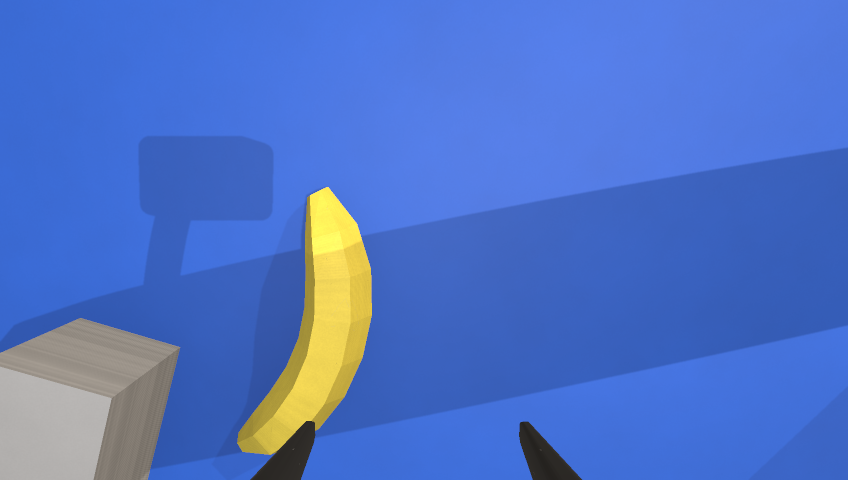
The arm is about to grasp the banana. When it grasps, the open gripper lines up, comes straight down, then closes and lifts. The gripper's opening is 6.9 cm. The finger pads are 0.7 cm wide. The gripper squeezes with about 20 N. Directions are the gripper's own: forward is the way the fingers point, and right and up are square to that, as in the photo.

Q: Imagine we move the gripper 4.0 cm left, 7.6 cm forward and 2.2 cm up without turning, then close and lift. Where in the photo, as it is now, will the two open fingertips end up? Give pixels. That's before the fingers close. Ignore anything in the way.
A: (270, 298) and (407, 299)

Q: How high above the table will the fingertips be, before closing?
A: 0.7 cm

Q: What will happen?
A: It's held firmly, and lifts cleanly.

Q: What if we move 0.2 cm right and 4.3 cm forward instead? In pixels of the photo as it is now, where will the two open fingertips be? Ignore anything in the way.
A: (343, 368) and (501, 369)

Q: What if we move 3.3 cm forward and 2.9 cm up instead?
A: (332, 313) and (503, 314)

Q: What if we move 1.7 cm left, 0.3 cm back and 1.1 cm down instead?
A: (264, 462) and (470, 463)

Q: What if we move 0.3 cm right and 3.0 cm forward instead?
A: (339, 384) and (508, 385)

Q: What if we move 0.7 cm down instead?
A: (315, 446) and (518, 447)

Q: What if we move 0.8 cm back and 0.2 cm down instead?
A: (309, 450) and (524, 450)

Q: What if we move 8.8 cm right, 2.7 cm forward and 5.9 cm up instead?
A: (560, 245) and (740, 246)
